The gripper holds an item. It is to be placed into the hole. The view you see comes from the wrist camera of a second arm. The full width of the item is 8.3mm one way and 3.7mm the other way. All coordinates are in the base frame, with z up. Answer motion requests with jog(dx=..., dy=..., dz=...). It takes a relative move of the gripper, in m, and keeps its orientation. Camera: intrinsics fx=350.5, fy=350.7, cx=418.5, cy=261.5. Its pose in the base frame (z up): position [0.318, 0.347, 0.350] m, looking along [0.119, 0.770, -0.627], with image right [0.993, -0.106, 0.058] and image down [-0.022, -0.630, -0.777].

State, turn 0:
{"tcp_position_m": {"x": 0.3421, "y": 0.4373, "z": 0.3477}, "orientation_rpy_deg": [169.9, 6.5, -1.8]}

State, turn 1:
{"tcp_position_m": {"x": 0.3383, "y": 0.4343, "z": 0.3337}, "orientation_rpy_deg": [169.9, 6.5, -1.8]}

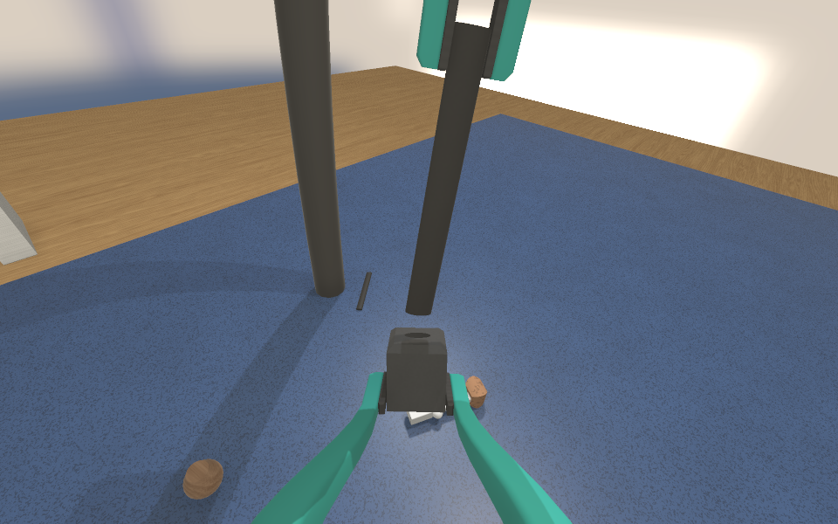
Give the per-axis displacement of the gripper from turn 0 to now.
{"x": -0.0038, "y": -0.0030, "z": -0.0140}

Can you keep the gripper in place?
jog(dx=0.0000, dy=0.0000, dz=0.0000)

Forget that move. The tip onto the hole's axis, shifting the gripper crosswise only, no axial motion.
jog(dx=0.0002, dy=0.0021, dz=-0.0010)
